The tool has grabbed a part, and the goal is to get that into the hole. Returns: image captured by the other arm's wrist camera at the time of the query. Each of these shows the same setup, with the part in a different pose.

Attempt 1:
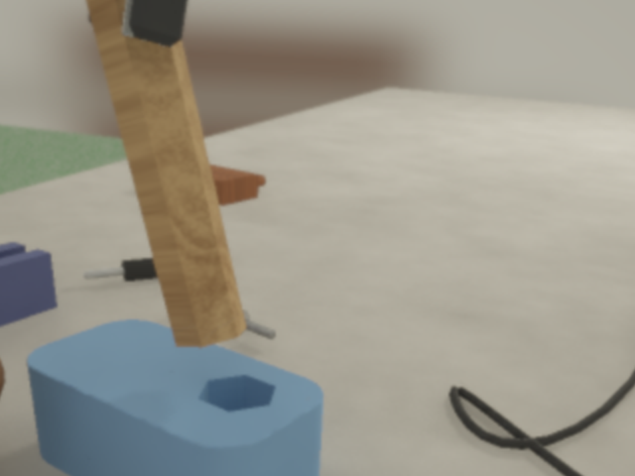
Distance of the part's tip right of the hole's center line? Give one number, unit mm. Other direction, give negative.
-6.4

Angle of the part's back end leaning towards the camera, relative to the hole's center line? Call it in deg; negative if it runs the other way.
-10

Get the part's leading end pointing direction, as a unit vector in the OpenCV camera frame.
[0.18, 0.93, 0.31]

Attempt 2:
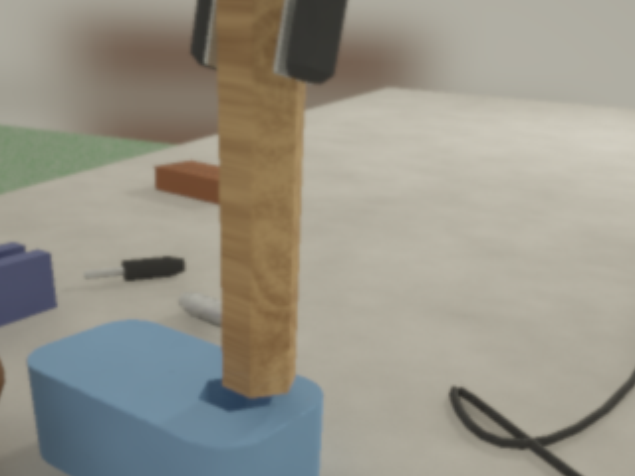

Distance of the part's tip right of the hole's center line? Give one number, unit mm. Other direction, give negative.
5.5

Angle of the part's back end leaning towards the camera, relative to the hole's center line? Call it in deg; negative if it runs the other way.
0

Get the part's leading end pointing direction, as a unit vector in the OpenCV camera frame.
[-0.05, 0.89, 0.45]

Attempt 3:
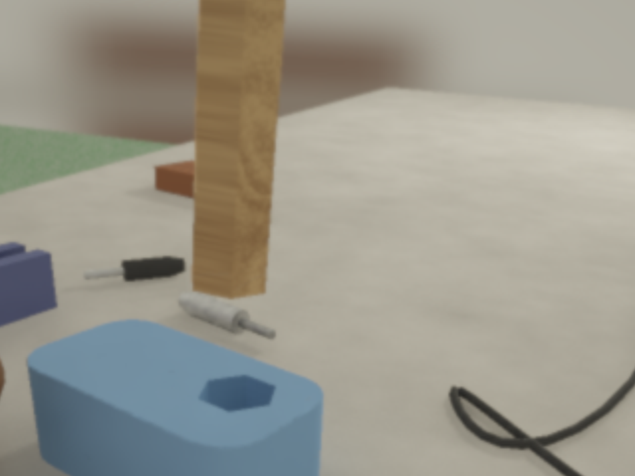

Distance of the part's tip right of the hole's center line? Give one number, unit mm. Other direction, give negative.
-2.1

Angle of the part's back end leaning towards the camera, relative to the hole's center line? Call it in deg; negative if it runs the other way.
-1

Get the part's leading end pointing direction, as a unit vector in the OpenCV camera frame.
[-0.10, 0.90, 0.43]

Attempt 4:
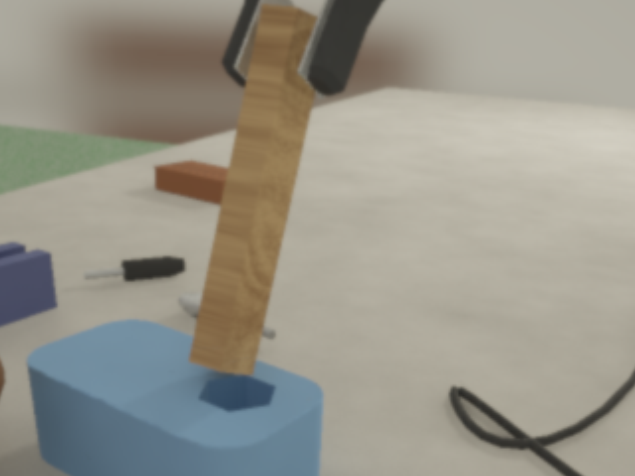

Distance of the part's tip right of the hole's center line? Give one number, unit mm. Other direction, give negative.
-4.1

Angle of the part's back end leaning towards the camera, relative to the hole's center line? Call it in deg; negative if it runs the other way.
-17

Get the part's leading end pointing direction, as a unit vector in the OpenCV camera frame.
[-0.23, 0.96, 0.14]

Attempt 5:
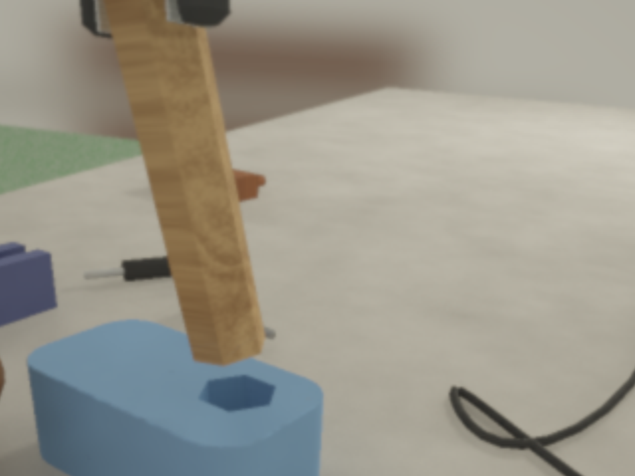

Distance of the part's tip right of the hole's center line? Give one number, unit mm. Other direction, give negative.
-1.8

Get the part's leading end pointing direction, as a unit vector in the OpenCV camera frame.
[0.14, 0.88, 0.46]

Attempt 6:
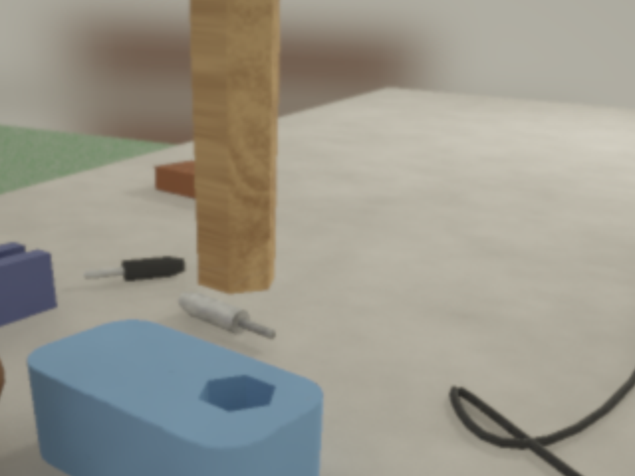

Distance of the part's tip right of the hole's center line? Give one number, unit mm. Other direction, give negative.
0.0

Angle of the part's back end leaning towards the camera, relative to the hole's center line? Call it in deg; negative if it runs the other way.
0

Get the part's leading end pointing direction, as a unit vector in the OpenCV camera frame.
[-0.05, 0.89, 0.45]
